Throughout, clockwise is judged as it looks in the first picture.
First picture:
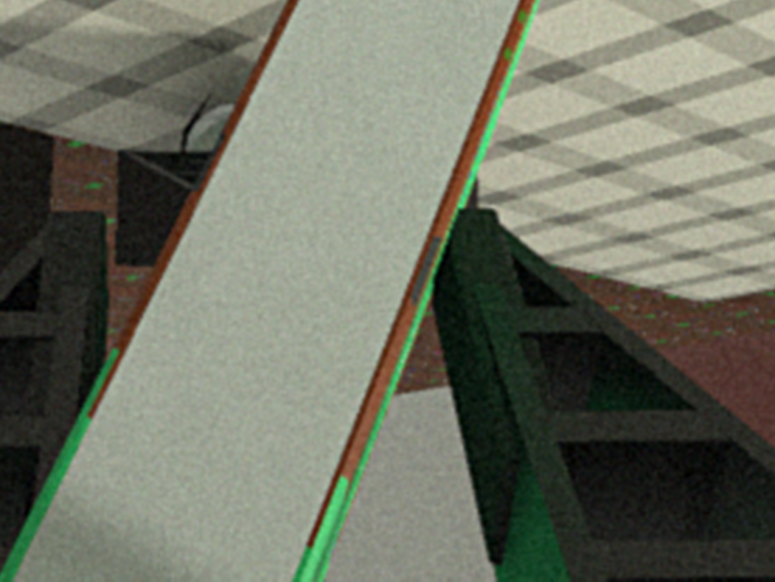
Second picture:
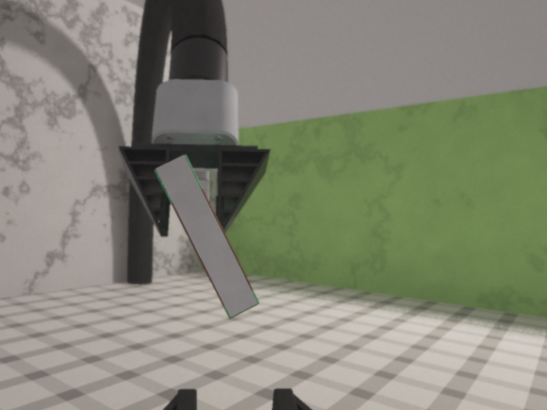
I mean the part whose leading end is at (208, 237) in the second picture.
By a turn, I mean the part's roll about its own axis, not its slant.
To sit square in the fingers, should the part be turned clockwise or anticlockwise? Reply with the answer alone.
anticlockwise
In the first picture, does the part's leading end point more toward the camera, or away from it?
away
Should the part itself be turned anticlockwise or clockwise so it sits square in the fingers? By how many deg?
28° anticlockwise
